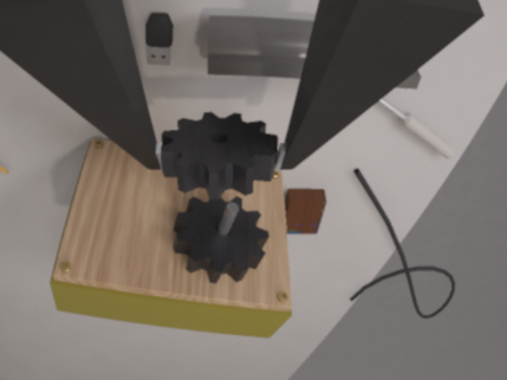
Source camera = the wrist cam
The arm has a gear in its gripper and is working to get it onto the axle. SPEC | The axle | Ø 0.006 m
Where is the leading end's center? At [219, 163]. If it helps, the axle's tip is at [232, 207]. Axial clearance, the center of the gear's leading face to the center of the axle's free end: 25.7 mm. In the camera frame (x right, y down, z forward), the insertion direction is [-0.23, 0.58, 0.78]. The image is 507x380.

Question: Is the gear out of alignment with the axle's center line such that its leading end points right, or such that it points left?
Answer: right
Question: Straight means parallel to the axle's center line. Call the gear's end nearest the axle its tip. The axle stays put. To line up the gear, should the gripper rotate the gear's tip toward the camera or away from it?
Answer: Rotate the tip 9.3° away from the camera.
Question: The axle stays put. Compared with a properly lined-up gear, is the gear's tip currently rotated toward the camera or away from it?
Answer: The tip is rotated 9.3° toward the camera.
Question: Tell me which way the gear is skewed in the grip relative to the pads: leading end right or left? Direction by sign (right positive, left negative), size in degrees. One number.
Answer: 0.0
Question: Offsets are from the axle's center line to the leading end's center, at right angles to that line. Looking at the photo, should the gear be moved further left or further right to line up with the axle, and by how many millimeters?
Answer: Further right, 13 mm
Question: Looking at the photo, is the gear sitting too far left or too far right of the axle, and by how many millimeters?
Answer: Too far left, 13 mm
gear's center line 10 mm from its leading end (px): [219, 144]
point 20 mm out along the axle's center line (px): [243, 181]
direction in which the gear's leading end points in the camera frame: [0.00, 0.76, 0.64]
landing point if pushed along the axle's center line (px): [207, 198]
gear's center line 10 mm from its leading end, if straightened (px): [224, 148]
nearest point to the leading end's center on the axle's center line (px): [247, 173]
